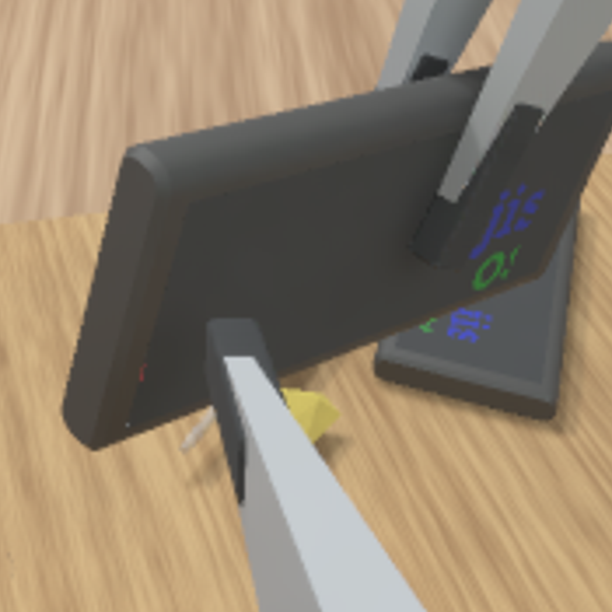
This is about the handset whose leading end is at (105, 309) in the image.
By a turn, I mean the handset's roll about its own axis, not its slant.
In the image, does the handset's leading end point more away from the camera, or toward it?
Toward

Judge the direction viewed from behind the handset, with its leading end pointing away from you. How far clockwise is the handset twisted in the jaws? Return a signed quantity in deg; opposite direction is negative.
-5

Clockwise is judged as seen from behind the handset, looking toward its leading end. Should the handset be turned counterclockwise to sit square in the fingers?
No

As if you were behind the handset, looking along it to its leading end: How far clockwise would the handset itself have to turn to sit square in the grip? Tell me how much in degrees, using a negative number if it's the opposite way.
5
